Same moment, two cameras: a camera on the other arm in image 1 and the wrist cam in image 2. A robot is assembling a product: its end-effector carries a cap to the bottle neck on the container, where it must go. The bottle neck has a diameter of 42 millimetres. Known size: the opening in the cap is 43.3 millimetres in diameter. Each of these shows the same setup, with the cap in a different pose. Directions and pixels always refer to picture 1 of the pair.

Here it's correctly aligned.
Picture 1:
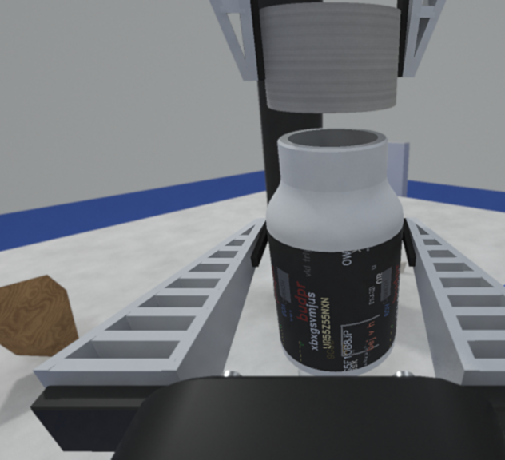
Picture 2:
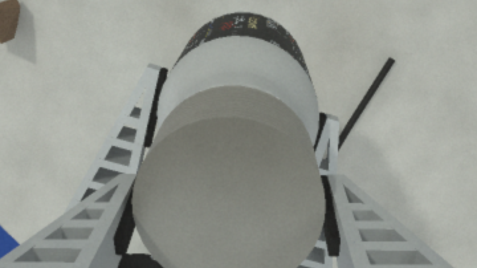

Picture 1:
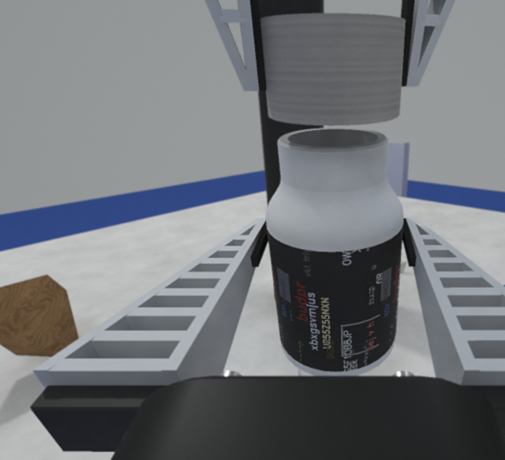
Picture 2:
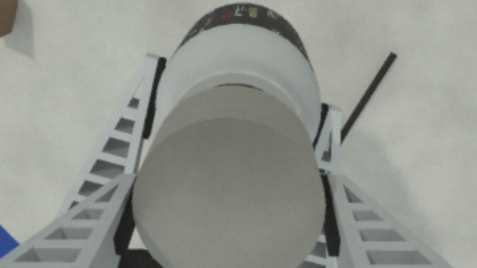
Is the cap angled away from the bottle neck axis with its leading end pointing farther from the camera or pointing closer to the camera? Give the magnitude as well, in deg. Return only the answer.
0 deg
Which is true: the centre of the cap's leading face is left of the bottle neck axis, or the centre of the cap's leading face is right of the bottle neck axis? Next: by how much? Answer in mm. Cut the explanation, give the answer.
0.7 mm right
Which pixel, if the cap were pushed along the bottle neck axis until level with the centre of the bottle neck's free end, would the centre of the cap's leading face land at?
[335, 139]

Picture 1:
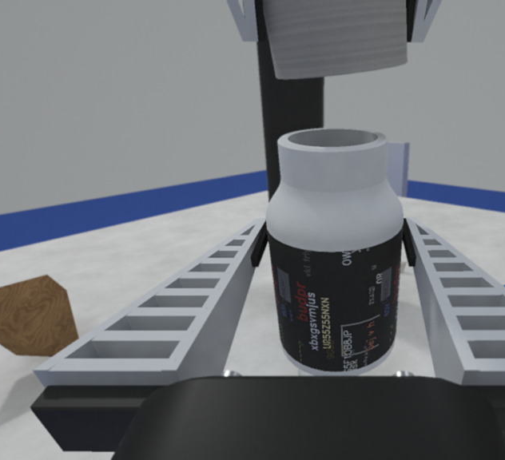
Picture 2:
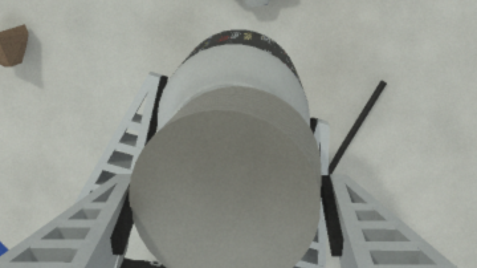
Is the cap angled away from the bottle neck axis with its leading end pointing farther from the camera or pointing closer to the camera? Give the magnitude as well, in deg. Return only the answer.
2 deg farther
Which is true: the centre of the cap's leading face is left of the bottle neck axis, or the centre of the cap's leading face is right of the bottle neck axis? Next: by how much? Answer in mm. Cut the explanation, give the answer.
3.5 mm right
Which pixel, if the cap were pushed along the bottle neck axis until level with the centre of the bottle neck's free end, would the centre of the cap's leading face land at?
[342, 136]

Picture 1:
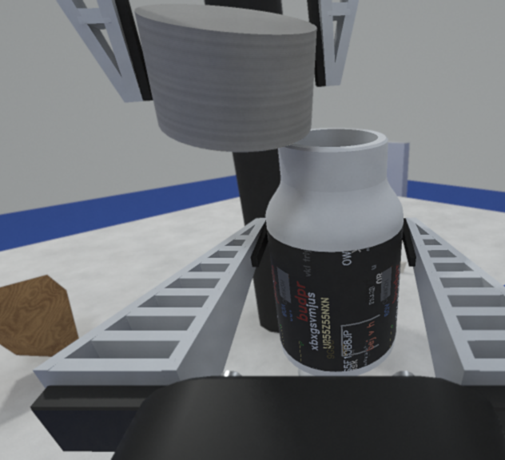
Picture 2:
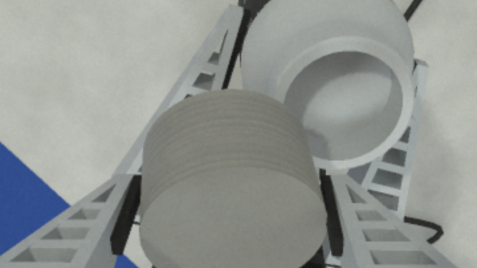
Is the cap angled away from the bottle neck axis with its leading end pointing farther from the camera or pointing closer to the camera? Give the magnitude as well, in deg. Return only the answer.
12 deg farther
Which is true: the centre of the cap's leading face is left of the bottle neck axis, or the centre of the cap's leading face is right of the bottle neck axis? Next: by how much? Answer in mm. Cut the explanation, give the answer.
32.0 mm left
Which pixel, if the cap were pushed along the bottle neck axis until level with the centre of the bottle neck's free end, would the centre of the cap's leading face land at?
[242, 148]

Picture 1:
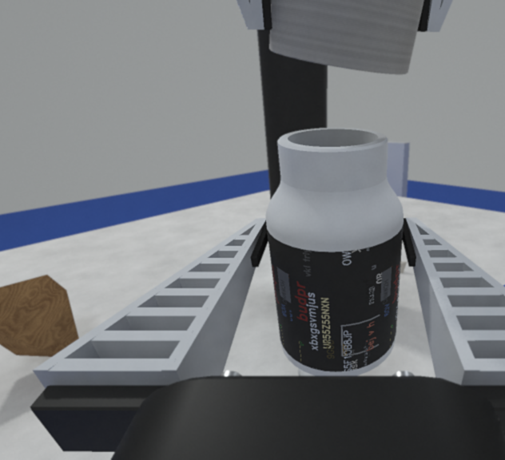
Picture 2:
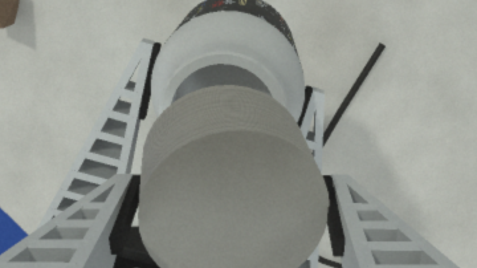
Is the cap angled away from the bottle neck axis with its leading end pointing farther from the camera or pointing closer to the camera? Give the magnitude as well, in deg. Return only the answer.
4 deg farther
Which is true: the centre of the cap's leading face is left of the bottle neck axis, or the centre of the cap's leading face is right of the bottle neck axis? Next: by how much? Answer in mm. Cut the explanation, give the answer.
3.0 mm right
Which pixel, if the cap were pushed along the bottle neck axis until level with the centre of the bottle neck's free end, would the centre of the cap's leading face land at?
[341, 139]
